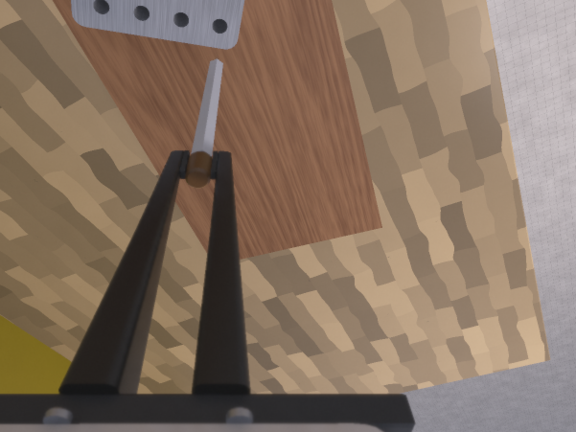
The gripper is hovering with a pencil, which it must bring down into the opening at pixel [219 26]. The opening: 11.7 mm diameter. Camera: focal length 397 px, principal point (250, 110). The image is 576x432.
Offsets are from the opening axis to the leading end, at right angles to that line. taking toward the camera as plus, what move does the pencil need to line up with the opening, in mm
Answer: +10.5 mm

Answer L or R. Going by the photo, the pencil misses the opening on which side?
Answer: R

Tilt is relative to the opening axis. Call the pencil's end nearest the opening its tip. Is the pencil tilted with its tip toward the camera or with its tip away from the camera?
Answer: It's tilted 5° with its tip away from the camera.

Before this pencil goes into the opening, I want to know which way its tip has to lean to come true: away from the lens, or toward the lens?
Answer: Toward the lens

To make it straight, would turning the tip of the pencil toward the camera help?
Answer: Yes
